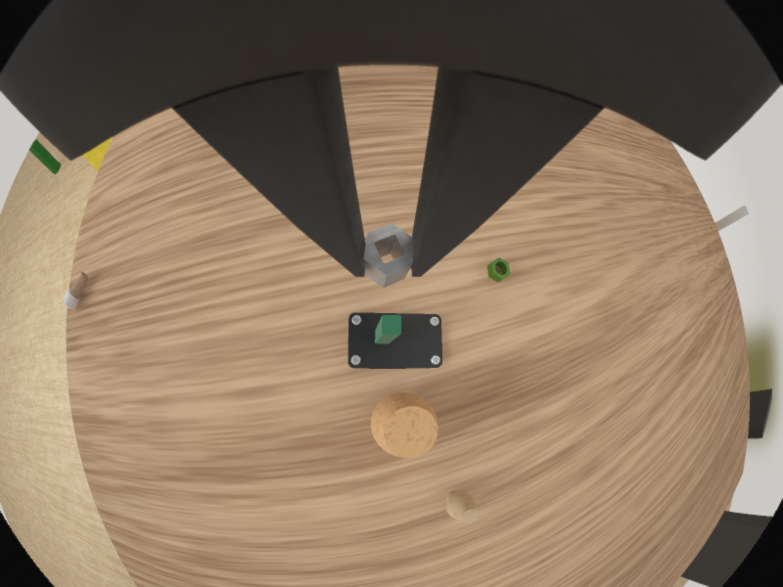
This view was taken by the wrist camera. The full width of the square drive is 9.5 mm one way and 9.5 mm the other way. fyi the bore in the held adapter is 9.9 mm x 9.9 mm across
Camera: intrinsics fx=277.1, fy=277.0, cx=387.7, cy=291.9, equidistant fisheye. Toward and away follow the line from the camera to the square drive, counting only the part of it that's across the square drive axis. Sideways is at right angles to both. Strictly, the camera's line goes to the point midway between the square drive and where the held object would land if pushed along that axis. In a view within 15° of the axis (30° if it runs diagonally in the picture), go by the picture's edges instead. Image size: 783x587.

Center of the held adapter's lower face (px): (385,265)
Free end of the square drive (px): (391,324)
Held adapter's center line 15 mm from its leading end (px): (387,256)
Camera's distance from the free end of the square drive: 13.6 cm
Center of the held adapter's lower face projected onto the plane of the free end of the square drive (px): (384,268)
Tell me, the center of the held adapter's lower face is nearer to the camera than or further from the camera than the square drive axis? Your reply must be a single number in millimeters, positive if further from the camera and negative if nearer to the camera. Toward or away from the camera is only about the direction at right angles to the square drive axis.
25.8
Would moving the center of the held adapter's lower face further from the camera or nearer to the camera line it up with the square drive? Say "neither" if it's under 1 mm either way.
Nearer
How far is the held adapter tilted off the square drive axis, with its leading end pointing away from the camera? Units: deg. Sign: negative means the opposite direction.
5.9
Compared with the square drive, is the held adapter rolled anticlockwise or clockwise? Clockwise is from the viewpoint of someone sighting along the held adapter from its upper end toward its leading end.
Anticlockwise
